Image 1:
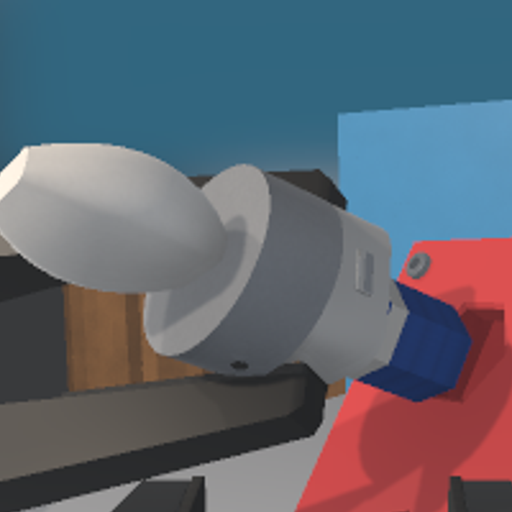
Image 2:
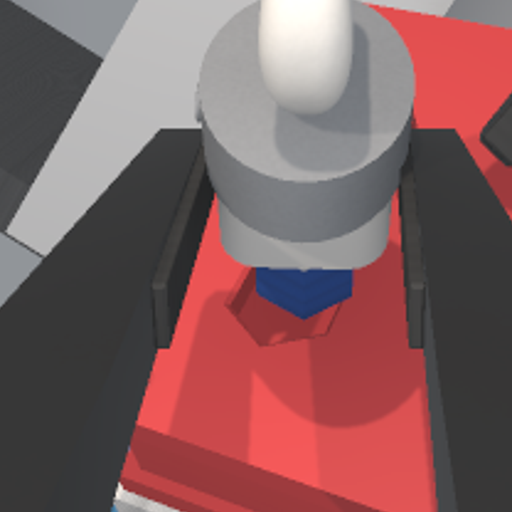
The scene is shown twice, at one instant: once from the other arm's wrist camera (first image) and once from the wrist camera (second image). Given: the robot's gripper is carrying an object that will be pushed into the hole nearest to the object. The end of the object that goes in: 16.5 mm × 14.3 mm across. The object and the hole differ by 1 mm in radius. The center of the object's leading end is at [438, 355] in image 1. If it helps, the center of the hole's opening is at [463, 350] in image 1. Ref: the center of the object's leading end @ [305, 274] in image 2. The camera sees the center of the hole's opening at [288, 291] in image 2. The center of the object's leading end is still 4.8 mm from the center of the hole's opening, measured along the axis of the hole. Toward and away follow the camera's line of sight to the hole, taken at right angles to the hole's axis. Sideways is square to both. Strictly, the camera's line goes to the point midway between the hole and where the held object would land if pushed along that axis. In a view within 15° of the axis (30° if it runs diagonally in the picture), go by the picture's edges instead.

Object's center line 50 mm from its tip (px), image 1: [162, 243]
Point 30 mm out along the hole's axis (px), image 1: [326, 260]
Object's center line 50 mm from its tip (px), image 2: [308, 41]
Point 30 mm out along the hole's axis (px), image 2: [257, 161]
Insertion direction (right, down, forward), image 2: [0.10, 0.77, 0.64]
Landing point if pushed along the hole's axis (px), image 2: [309, 293]
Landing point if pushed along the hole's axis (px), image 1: [459, 369]

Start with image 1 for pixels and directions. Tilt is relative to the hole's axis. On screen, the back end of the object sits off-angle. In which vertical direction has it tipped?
Down

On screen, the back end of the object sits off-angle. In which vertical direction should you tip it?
Up

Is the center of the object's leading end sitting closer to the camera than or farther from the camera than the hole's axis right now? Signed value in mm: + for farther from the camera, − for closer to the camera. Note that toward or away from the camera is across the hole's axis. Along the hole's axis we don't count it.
-1.7

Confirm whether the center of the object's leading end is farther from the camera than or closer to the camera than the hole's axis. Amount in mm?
Closer, 1.7 mm

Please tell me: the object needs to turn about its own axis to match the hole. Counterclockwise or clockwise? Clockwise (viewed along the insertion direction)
Clockwise

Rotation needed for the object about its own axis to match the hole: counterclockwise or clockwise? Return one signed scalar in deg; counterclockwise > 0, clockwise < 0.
-22

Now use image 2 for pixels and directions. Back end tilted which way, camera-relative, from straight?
Toward the camera.

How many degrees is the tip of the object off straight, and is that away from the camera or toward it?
5°, away from the camera

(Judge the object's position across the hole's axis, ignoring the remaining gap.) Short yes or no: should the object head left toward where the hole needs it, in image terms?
Yes

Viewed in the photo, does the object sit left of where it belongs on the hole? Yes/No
No
